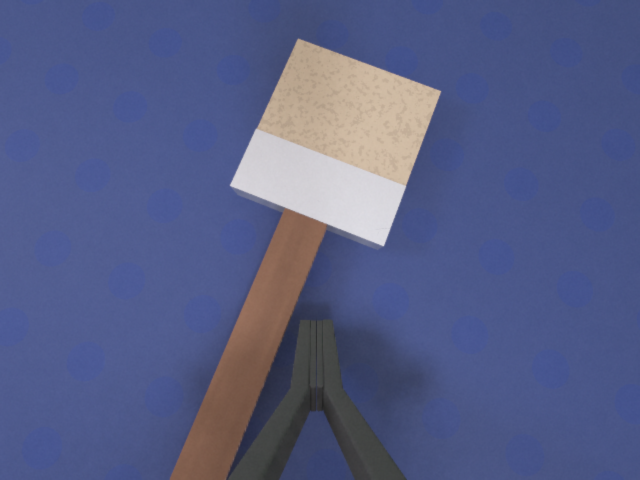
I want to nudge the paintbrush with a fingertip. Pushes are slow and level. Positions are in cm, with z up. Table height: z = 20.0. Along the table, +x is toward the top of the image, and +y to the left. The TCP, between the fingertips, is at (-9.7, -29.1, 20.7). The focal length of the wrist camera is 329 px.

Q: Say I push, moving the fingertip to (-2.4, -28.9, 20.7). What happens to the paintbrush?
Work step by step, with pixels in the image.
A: The push goes from (316, 332) to (312, 154).
In the image, it goes mostly up.
The center of mass is at (310, 209).
The push's line passes through the center of mass.
Pushing up, through the center of mass, slides it with almost no turn.
Answer: It slides along with almost no turn.
